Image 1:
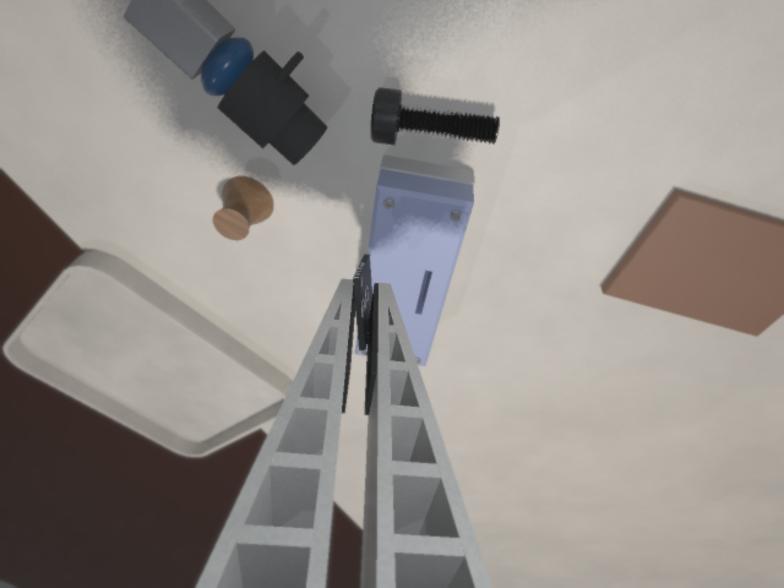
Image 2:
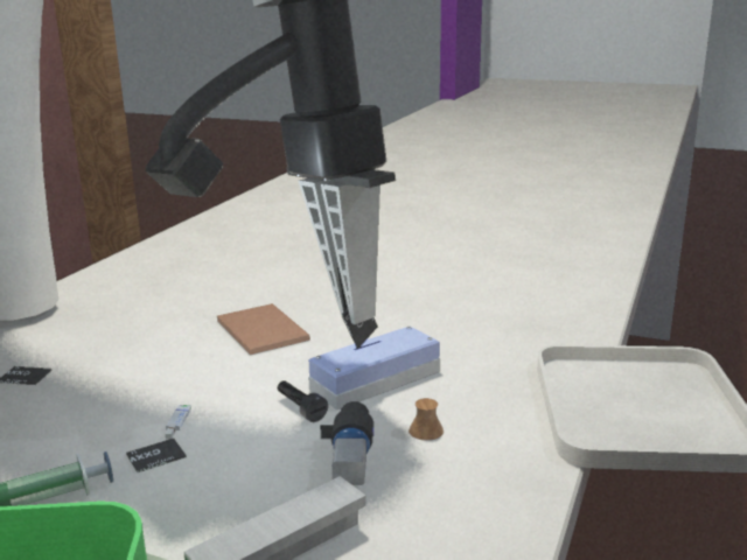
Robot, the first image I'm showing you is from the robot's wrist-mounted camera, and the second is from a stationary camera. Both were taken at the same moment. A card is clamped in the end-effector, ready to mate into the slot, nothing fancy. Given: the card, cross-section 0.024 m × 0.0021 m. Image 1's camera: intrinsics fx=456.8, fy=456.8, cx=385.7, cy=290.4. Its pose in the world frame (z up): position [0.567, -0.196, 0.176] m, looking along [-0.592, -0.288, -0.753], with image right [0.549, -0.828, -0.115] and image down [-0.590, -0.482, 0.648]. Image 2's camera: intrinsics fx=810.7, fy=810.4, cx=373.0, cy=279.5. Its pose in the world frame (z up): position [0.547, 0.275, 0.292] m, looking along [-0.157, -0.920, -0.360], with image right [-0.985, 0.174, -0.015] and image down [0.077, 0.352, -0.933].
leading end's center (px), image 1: x=369, y=285
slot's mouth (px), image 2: x=367, y=345
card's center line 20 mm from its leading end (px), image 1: x=363, y=302
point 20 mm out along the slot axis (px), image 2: x=367, y=320
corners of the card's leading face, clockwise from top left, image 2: x=376, y=326, x=378, y=327, x=358, y=349, x=356, y=348
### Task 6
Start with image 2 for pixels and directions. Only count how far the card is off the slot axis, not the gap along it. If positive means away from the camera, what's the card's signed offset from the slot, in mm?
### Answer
-27.3 mm
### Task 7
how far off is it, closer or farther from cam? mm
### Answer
closer, 27.3 mm
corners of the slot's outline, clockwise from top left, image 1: x=425, y=270, x=432, y=271, x=421, y=314, x=414, y=313
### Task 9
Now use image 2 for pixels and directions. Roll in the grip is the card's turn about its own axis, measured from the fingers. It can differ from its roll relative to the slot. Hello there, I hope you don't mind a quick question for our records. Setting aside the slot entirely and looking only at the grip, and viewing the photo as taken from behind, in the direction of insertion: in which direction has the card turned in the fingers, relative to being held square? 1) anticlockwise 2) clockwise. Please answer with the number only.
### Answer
1
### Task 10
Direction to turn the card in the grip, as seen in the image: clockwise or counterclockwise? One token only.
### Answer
clockwise
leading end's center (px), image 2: x=367, y=337
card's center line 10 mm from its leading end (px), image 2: x=363, y=327
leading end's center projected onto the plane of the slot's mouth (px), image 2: x=368, y=361
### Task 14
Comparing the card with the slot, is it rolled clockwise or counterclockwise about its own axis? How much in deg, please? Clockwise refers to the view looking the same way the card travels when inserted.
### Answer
13 deg counterclockwise
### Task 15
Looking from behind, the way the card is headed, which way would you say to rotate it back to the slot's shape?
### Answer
Clockwise.
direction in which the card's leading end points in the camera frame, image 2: [0.33, 0.76, 0.55]
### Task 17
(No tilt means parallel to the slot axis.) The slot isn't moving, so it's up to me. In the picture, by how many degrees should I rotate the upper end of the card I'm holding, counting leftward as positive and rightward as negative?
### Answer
-19°
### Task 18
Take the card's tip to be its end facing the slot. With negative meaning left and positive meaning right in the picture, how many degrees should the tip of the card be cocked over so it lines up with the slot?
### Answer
-19°
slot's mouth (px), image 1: x=423, y=293
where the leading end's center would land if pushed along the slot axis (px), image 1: x=376, y=255
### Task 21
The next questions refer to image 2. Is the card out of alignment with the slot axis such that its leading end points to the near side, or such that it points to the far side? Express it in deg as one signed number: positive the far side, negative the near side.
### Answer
14
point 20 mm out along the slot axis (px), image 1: x=420, y=326
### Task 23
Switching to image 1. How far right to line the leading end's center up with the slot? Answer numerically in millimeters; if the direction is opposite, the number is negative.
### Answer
21.8
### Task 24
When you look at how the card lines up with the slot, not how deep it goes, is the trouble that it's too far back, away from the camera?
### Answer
No
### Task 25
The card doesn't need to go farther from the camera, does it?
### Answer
Yes, it does.
